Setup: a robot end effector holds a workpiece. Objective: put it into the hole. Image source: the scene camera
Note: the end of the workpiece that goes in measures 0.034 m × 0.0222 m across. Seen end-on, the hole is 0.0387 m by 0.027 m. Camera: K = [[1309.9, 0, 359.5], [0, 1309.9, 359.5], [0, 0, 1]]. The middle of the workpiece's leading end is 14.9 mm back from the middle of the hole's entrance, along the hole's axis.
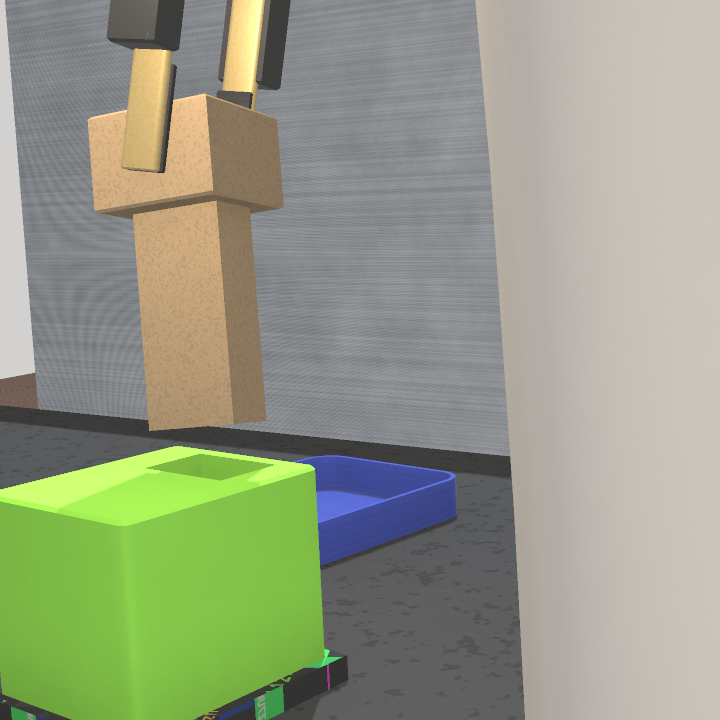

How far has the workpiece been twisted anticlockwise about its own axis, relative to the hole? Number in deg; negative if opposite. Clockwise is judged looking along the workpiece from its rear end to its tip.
15
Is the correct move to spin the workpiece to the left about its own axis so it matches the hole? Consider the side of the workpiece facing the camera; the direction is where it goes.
yes
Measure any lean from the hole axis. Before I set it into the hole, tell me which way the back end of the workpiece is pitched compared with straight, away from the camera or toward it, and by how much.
Away from the camera by 10°
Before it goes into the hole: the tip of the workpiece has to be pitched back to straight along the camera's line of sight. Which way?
Away from the lens
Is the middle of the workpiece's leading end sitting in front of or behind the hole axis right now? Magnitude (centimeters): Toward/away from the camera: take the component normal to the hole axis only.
0.3 cm in front
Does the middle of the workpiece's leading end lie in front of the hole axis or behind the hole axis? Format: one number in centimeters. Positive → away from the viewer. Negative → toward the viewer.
-0.3
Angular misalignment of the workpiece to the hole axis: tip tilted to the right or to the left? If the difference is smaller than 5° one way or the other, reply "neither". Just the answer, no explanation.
neither
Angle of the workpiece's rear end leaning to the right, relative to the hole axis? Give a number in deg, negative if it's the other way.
-1
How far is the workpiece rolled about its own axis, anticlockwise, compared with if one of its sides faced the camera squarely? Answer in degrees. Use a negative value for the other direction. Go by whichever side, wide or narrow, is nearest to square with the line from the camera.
-32
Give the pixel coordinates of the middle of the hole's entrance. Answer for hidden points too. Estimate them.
(209, 466)
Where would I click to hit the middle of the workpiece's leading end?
(208, 426)
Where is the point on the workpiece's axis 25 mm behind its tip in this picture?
(202, 354)
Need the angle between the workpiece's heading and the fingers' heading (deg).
13
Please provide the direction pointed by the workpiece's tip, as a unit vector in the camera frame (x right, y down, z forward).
[0.08, 1.00, -0.04]
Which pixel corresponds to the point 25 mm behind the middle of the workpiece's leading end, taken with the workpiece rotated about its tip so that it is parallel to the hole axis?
(203, 354)
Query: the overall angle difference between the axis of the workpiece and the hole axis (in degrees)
10
